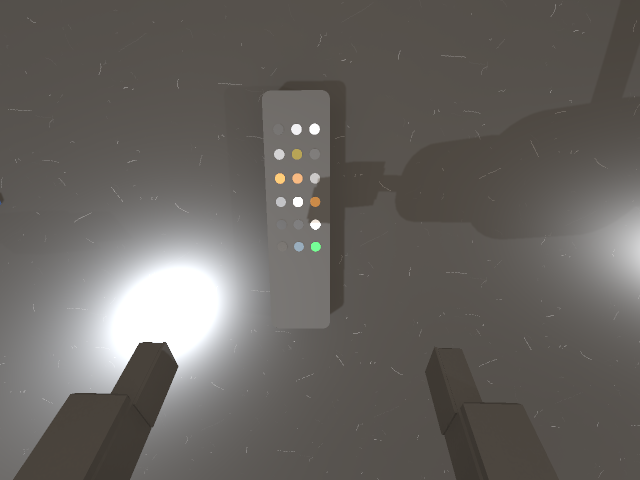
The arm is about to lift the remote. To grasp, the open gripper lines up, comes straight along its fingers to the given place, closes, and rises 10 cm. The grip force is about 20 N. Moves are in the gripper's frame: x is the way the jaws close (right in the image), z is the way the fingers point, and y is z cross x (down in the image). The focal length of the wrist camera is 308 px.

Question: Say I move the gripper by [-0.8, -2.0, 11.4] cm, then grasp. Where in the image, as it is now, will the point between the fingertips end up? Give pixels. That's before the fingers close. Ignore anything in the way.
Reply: [299, 186]

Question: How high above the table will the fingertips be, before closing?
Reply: 2.3 cm

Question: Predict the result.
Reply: The fingers miss it, and close on air.
